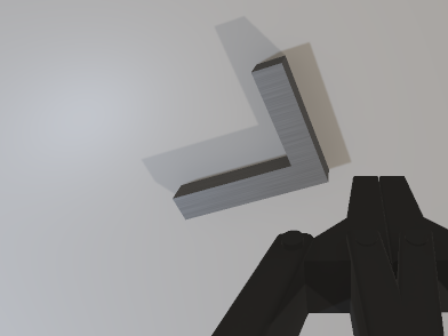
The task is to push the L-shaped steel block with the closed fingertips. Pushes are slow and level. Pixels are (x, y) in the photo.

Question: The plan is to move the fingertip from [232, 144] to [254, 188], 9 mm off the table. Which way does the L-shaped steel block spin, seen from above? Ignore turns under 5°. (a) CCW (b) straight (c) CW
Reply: a
